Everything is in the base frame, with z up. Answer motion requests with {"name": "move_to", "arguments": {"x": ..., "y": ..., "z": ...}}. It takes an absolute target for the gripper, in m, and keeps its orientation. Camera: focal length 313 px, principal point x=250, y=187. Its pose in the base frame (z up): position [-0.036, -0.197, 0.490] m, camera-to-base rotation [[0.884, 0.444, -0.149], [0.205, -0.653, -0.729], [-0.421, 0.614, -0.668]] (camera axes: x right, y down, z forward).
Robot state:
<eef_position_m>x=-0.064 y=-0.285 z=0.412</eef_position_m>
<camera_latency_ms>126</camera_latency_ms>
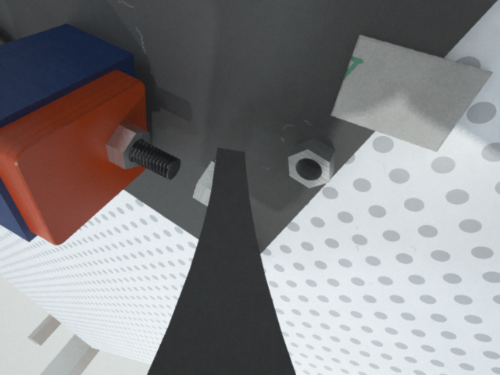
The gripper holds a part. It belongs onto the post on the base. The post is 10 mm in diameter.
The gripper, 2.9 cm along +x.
{"name": "move_to", "arguments": {"x": -0.035, "y": -0.285, "z": 0.412}}
